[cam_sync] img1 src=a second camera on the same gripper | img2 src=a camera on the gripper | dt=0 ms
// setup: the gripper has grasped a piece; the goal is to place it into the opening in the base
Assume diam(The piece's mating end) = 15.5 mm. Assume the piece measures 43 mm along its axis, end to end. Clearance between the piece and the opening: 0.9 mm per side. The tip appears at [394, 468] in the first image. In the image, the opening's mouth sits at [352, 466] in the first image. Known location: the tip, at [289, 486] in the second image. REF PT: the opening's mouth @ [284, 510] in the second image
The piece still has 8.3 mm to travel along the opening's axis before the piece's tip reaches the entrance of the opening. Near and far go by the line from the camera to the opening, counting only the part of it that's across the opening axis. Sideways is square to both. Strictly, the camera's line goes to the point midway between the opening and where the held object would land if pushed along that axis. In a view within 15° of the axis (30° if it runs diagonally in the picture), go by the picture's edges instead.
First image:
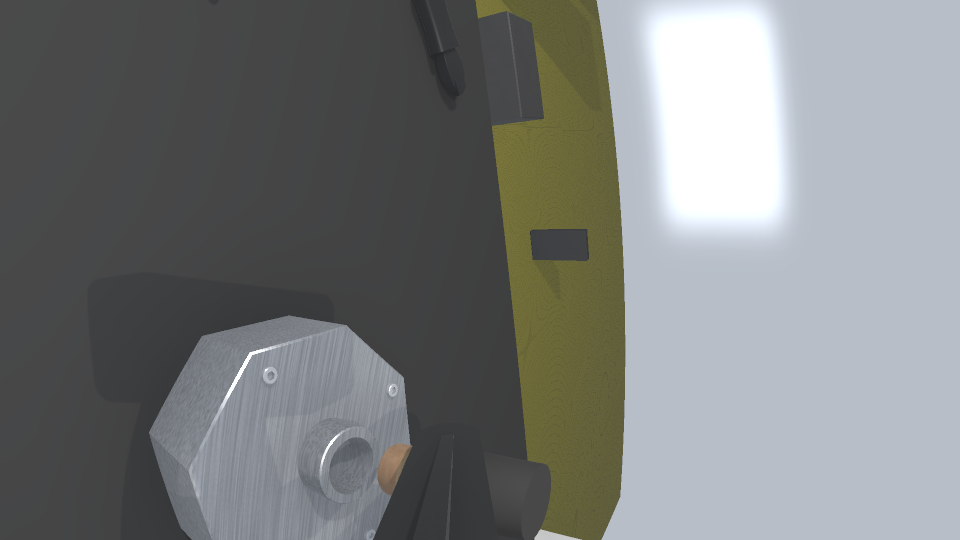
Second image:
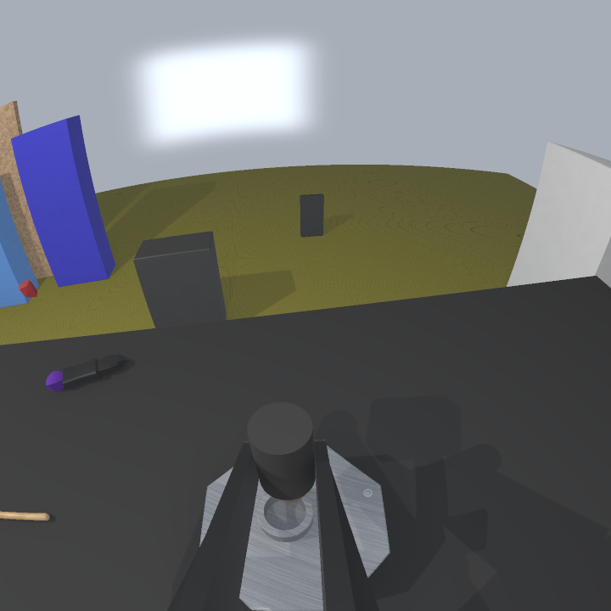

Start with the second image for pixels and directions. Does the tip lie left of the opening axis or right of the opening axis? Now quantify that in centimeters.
right, 0.3 cm

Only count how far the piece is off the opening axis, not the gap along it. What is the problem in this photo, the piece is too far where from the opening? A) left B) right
B

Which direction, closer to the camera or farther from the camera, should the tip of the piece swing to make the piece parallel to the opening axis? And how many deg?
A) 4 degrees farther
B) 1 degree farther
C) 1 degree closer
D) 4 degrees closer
A

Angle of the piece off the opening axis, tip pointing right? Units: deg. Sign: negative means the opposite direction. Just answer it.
1

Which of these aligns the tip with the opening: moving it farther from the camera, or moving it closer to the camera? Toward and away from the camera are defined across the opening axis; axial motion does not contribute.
closer

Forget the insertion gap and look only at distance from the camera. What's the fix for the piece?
Move it toward the camera.

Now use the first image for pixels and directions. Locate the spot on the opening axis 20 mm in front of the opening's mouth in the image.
[407, 488]

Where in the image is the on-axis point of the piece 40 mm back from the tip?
[526, 501]

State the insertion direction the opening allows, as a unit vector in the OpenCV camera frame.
[-0.86, -0.03, 0.51]

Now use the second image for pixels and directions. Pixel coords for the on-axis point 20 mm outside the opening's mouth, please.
[281, 495]

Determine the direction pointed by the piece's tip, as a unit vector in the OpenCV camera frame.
[0.03, 0.83, 0.56]

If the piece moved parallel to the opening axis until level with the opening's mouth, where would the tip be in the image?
[290, 493]

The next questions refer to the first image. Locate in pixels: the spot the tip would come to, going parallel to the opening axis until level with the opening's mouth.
[372, 460]

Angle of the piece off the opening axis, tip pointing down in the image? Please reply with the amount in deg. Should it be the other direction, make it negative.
3

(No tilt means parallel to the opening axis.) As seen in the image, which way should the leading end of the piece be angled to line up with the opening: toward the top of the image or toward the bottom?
top
